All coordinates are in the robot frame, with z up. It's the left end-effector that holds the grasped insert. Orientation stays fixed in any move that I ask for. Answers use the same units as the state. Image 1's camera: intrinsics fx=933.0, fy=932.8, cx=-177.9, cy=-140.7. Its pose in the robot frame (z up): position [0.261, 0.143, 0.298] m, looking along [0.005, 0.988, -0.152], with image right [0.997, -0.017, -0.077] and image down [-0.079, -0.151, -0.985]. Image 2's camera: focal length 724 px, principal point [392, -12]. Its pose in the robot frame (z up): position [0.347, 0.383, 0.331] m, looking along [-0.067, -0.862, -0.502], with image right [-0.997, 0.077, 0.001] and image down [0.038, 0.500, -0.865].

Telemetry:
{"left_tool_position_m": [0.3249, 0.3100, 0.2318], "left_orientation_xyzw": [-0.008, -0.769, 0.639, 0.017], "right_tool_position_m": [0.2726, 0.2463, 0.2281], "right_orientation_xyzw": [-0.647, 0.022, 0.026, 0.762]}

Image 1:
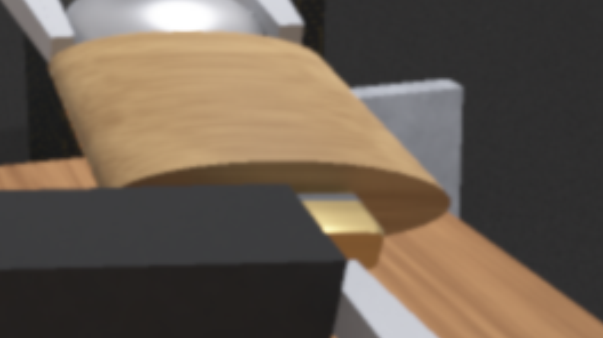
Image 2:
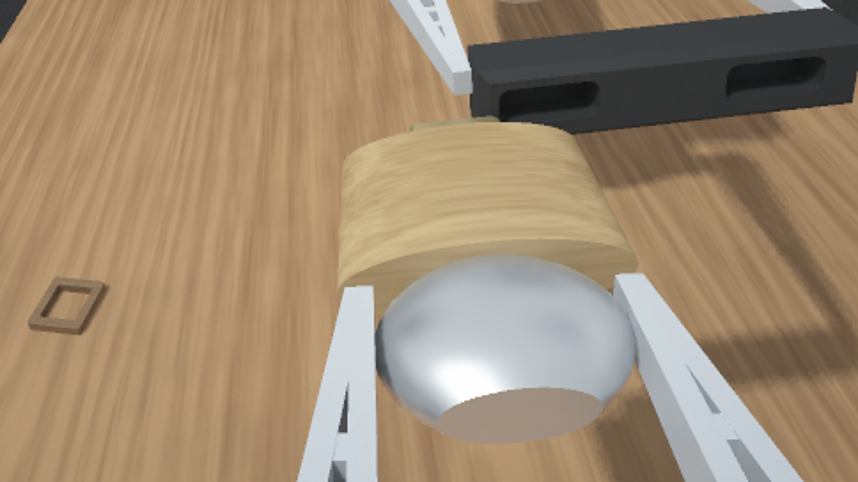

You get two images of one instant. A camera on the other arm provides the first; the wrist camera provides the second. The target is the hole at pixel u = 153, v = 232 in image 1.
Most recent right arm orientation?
[-0.647, 0.022, 0.026, 0.762]

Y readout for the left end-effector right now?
0.3100 m

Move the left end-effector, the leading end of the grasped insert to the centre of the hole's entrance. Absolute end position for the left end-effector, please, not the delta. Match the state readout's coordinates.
[0.3033, 0.3085, 0.2373]
